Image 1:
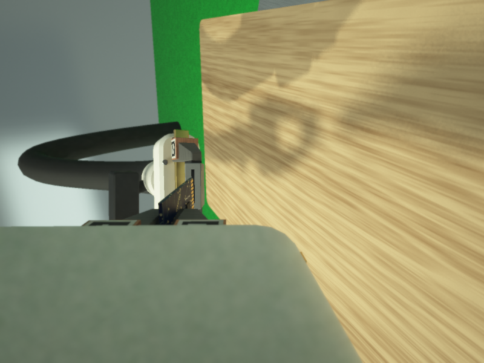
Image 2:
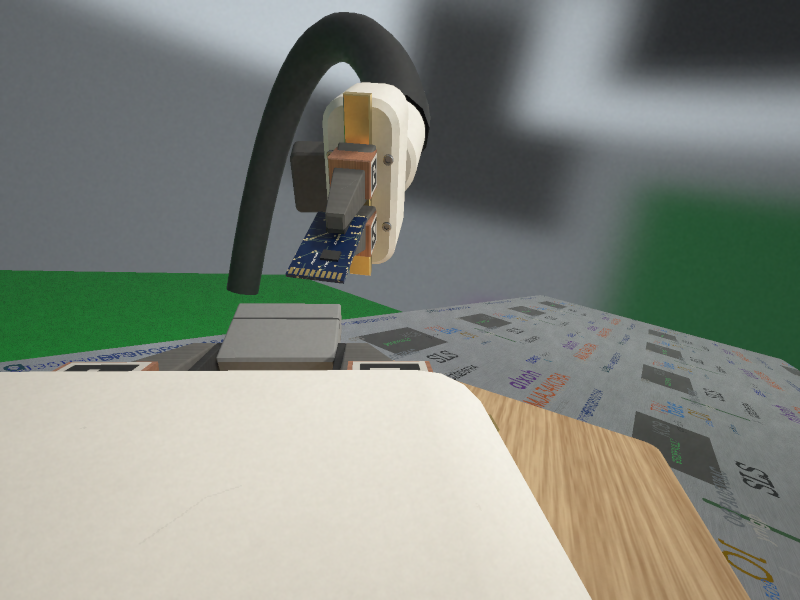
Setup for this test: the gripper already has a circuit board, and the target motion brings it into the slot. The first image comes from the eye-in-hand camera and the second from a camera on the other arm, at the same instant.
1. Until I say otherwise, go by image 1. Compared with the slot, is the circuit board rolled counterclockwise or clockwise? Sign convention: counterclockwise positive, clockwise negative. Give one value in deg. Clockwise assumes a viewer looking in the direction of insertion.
-1

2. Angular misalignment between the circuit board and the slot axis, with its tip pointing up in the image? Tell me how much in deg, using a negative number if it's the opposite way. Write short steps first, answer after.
Tip at [192, 196]
30 mm back along its center line: [173, 217]
If it were straight, that would be at [182, 204]
The difference has a component of 13.3 px down in the image
At about 2.33 px/mm, that's 13.3 / 2.33 = 5.7 mm
Its rear end leans asin(5.7 / 30) = 11° that way, so its tip points up in the image
Answer: 11

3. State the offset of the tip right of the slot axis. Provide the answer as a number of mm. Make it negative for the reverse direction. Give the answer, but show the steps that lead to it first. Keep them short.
Tip at [192, 196], slot at [193, 186]
Gap along the axis ≈ 25.0 mm
Pushed straight in, it lands at [197, 192]
Its miss has a component of 4.5 px right
Scale that way ≈ 1.57 px/mm
Offset = 4.5 / 1.57 = 2.9 mm
Answer: 2.9

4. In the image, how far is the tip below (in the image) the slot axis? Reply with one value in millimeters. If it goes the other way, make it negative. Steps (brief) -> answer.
Tip at [192, 196], slot at [193, 186]
Gap along the axis ≈ 25.0 mm
Pushed straight in, it lands at [197, 192]
Its miss has a component of 6.1 px down in the image
Scale that way ≈ 1.55 px/mm
Offset = 6.1 / 1.55 = 3.9 mm
Answer: 3.9

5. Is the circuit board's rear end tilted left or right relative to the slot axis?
left

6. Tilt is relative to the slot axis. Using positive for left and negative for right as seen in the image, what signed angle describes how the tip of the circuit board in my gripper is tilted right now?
-8°
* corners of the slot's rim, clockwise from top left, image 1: [191, 169], [194, 169], [194, 203], [191, 203]
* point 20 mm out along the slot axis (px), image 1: [188, 188]
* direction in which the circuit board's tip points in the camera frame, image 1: [0.08, -0.24, 0.97]
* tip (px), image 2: [314, 279]
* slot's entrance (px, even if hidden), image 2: [291, 316]
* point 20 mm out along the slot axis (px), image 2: [300, 279]
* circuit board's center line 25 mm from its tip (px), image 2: [332, 238]
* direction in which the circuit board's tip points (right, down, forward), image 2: [-0.14, 0.69, -0.71]
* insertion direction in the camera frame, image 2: [0.06, 0.59, -0.80]
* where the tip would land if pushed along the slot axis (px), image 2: [305, 323]

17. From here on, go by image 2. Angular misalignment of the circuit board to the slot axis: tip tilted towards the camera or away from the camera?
away

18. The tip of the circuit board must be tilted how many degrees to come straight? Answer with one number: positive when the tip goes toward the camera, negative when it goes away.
+11°
